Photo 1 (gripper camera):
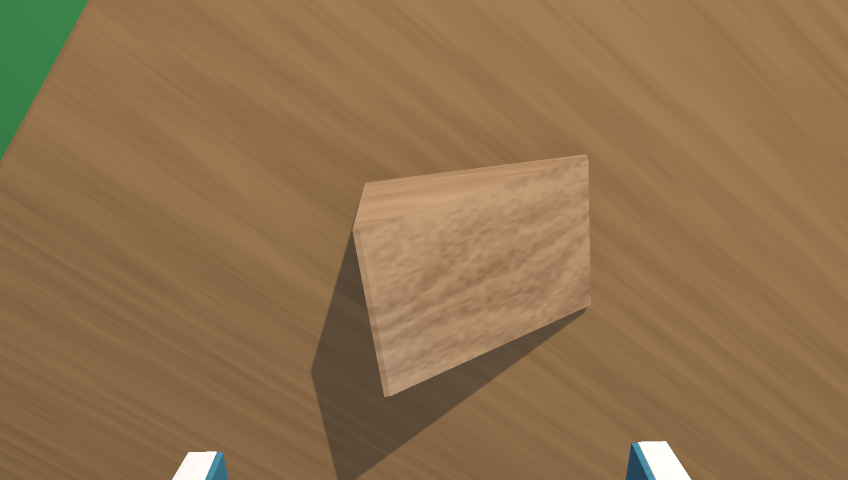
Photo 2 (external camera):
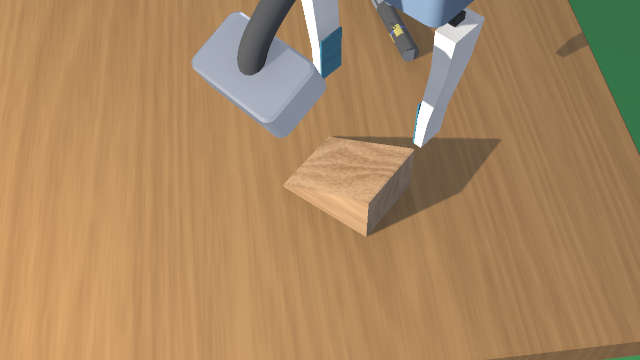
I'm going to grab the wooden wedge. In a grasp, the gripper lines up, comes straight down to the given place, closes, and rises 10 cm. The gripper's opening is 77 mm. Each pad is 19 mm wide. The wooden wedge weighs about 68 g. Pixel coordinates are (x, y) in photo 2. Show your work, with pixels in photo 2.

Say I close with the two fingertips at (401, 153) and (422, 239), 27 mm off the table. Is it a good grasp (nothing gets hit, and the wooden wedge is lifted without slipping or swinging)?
Way in: a finger hits the wooden wedge at (394, 146).
Answer: No.
